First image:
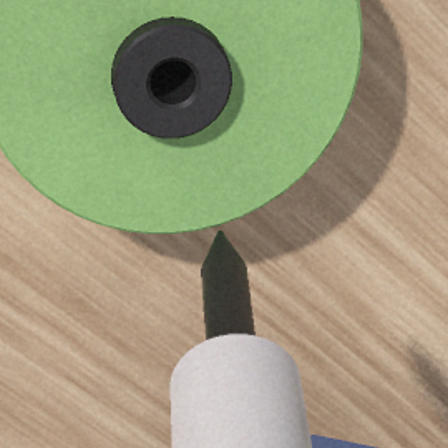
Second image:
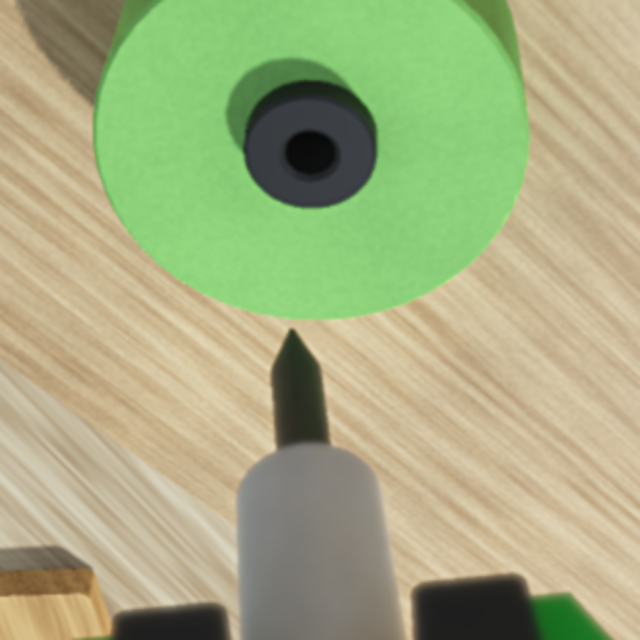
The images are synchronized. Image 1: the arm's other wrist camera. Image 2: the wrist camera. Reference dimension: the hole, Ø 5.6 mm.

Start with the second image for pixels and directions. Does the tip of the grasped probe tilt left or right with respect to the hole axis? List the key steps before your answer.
Tip at (291, 331)
30 mm back along its center line: (315, 563)
If it were straight, that would be at (268, 597)
The difference has a component of 42.9 px right
At about 14.15 px/mm, that's 42.9 / 14.15 = 3.0 mm
Its tail end leans asin(3.0 / 30) = 6° that way, so its tip points left
Answer: left
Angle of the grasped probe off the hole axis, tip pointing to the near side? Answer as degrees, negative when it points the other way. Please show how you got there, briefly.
If it were straight, the grasped probe would be seen about 40° from end-on
It's seen about 33° from end-on
Its tail end leans 40 - 33 = 7° to the near side, so its tip points to the far side
Answer: -7
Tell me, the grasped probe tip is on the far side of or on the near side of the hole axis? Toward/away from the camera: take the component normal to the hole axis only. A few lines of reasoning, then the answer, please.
The second image: tip at (291, 331), hole at (309, 155)
The first image: tip at (220, 233), hole at (173, 84)
Let g be the gap along the axis, d the offset away from the second image's camera, and s the offset to the right in the second image
s ≈ -0.3 mm
In the second image it looks 15.3 mm out along the axis: 0.54 g + 0.84 d = 15.3
In the first image it looks 15.2 mm out along the axis: 0.36 g - 0.87 d - 0.35 s = 15.2
Solving: g = 33.7 mm, d = -3.4 mm
Answer: near side
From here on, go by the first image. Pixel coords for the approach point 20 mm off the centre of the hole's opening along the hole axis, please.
(198, 146)
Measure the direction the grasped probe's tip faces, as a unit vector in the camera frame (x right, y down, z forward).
[-0.03, -0.55, 0.83]
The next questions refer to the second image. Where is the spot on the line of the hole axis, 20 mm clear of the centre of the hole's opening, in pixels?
(300, 267)
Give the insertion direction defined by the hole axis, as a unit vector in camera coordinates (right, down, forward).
[0.07, -0.65, 0.76]
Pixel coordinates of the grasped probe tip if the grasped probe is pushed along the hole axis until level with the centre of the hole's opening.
(309, 127)
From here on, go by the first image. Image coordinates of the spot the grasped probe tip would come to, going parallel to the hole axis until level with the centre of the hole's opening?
(175, 111)
